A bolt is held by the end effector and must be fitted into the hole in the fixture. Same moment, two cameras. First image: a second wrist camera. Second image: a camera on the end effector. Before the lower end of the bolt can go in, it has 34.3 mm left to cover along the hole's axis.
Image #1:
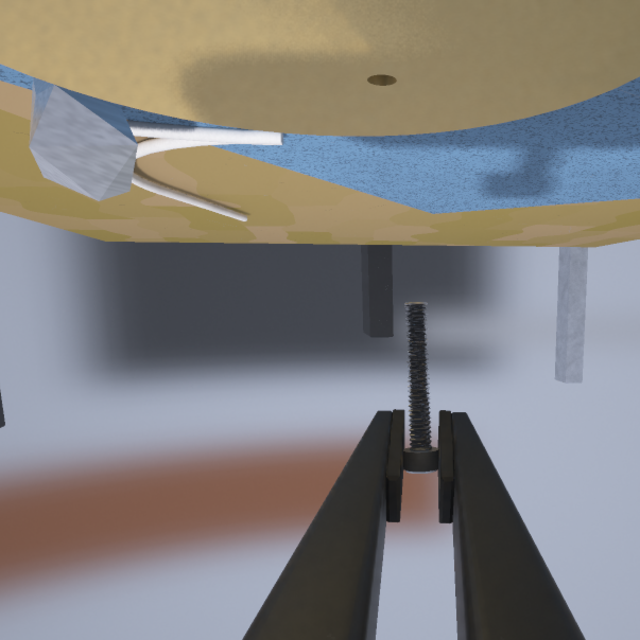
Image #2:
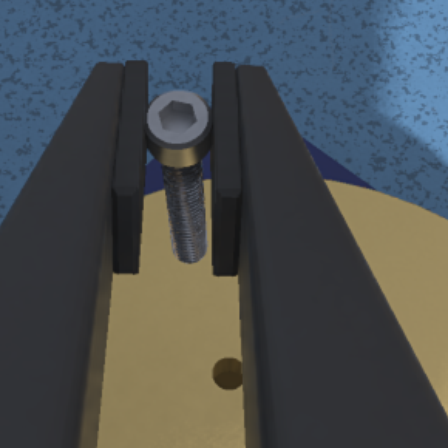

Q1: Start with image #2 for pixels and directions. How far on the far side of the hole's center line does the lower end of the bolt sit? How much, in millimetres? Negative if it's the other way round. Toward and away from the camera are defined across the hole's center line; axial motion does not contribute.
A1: 0

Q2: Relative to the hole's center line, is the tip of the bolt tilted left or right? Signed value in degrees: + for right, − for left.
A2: 1

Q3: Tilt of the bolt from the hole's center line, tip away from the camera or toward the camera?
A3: Away

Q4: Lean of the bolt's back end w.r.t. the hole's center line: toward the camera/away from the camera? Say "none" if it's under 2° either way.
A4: Toward

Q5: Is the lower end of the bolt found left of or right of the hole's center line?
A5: Left

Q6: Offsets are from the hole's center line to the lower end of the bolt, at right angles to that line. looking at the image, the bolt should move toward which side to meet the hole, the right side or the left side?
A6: the right side
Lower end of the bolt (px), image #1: (415, 302)
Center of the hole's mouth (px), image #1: (382, 80)
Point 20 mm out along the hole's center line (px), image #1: (384, 213)
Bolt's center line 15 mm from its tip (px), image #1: (418, 391)
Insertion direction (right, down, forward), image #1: [-0.01, -0.98, -0.19]
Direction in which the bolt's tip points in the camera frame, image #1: [-0.03, -0.99, -0.10]
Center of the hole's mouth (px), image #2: (229, 373)
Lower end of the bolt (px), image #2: (189, 248)
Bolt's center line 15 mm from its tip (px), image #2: (184, 187)
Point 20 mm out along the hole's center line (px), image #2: (231, 308)
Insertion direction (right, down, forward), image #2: [0.01, 0.62, 0.78]
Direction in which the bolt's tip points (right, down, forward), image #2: [0.04, 0.55, 0.83]
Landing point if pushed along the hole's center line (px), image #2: (192, 369)
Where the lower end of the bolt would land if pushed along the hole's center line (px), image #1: (413, 81)

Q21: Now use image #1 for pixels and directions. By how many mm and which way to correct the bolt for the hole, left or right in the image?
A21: 5 mm left

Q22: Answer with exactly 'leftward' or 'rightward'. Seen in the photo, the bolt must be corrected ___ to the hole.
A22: leftward
